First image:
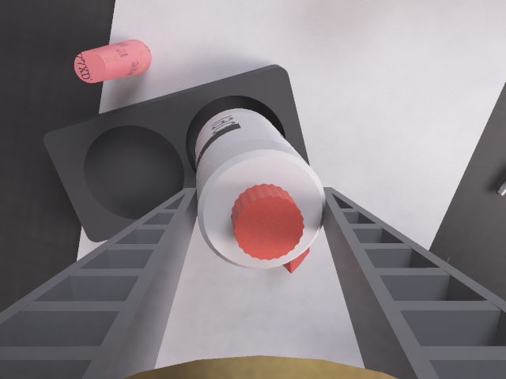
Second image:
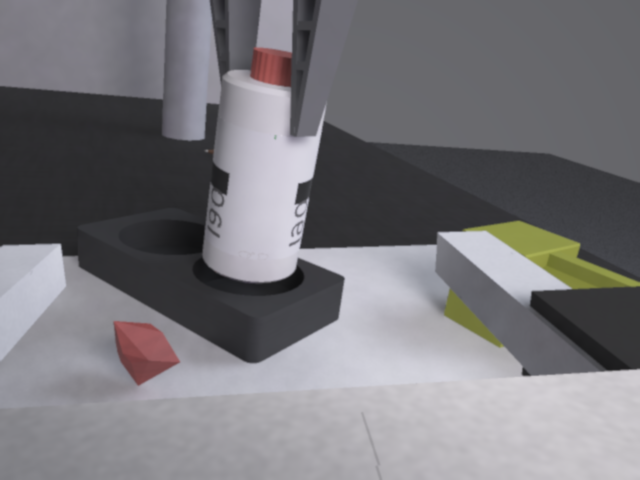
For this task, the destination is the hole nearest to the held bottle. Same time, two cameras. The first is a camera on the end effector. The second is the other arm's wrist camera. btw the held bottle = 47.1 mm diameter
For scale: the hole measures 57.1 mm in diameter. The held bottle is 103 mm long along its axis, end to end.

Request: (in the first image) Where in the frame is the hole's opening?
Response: (236, 146)

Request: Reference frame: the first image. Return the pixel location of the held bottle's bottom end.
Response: (237, 150)

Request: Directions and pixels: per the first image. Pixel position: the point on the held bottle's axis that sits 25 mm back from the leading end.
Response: (243, 163)

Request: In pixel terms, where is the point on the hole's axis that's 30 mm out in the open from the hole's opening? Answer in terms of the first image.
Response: (236, 161)

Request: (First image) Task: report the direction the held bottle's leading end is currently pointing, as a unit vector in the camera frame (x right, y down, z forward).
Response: [-0.14, -0.34, 0.93]

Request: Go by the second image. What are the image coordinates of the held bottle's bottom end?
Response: (249, 261)

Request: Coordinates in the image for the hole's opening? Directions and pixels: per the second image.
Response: (249, 271)

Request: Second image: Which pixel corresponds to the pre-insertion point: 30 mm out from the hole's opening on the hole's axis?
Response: (254, 215)

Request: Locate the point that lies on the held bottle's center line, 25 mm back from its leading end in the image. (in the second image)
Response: (256, 216)

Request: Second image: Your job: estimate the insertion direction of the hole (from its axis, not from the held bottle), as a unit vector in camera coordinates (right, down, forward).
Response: [-0.13, 0.93, 0.34]

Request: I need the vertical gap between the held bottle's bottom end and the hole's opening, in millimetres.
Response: 5.6

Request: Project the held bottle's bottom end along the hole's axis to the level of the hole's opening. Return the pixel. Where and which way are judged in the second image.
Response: (248, 272)

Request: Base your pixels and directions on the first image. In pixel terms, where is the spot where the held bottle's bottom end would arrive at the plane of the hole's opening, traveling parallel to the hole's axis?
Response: (237, 147)

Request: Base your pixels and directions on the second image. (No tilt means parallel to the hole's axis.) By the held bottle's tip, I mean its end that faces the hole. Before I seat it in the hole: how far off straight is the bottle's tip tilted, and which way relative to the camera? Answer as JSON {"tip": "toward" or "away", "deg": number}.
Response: {"tip": "away", "deg": 4.4}

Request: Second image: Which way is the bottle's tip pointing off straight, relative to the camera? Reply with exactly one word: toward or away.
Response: away

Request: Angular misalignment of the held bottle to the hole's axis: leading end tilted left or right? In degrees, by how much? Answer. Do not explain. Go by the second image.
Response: 2.9° left

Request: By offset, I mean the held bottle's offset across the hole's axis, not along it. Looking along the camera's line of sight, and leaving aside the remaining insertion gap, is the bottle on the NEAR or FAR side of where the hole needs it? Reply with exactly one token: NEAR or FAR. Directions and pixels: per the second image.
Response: NEAR

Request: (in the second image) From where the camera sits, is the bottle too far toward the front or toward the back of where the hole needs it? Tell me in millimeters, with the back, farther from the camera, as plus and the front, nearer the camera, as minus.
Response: -1.3 mm
